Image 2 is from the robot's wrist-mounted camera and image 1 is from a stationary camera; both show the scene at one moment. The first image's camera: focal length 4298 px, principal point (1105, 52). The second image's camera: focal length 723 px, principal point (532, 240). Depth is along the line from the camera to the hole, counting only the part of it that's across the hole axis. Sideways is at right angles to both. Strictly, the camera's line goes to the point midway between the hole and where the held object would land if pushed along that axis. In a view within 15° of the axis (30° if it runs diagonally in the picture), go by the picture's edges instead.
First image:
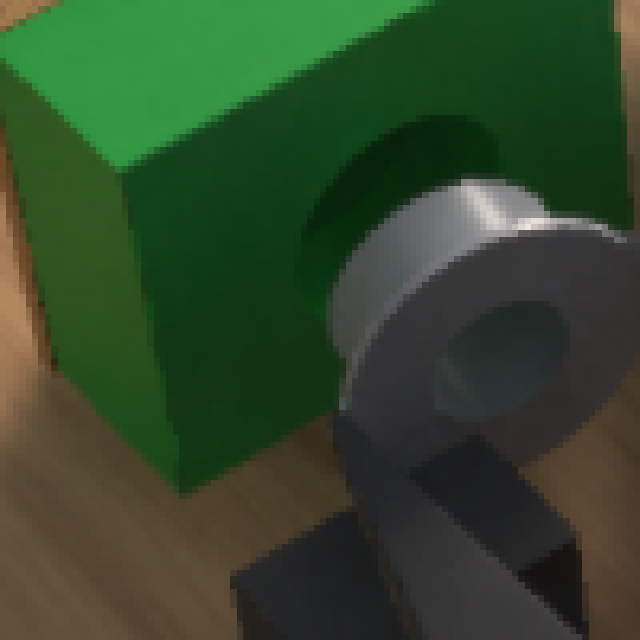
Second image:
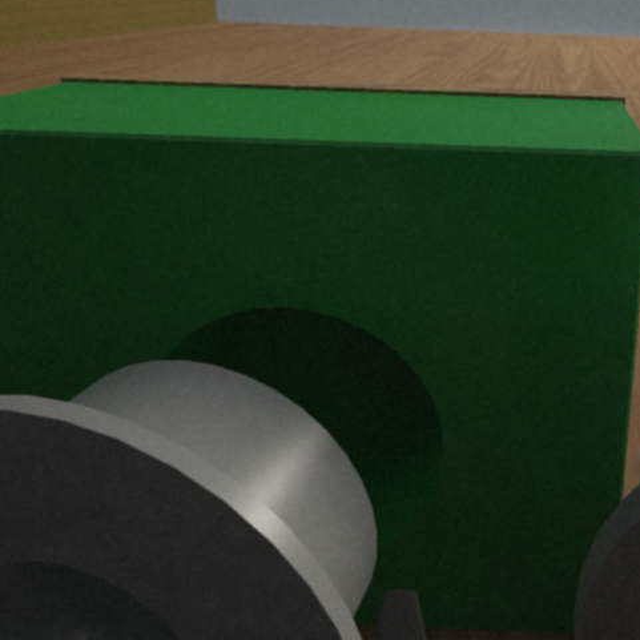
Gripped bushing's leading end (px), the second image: (212, 513)
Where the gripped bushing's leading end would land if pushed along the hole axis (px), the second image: (265, 426)
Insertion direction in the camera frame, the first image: [-0.67, -0.52, 0.53]
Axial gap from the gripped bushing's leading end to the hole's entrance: 16 mm
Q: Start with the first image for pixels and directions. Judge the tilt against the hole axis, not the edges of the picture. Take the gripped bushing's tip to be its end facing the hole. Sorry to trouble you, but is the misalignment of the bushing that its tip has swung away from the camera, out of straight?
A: Yes
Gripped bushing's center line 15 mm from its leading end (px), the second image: (118, 624)
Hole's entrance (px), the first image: (401, 220)
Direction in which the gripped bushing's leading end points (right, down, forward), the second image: [0.16, -0.33, 0.93]
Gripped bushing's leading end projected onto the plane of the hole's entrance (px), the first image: (379, 222)
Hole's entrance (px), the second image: (295, 442)
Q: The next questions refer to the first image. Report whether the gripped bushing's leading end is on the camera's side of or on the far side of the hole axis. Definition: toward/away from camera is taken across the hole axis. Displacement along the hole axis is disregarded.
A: Camera's side
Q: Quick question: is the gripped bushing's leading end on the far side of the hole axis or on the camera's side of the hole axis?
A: Camera's side
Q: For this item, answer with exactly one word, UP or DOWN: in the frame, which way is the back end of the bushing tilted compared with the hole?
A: DOWN
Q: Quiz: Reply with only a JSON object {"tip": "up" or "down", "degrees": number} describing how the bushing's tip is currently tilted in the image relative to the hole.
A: {"tip": "up", "degrees": 7.9}
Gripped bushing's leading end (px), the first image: (441, 280)
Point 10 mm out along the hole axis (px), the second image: (269, 492)
